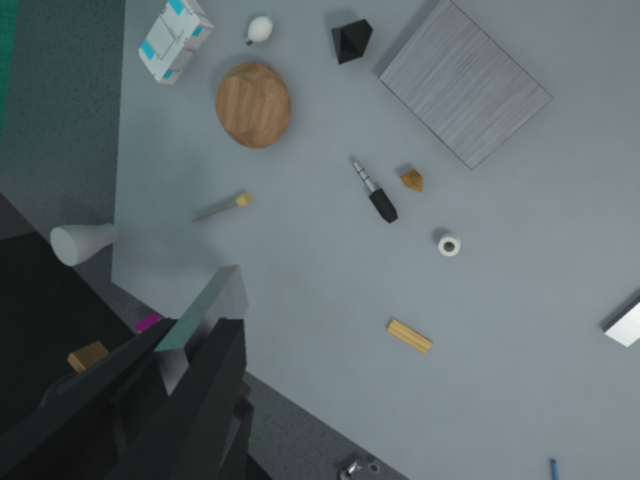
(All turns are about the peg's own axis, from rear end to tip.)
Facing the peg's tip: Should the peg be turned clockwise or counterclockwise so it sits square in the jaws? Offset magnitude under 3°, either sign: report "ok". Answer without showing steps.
Counterclockwise
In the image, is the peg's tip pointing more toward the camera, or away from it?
Away
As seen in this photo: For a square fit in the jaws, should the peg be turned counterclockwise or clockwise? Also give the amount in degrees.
9° clockwise
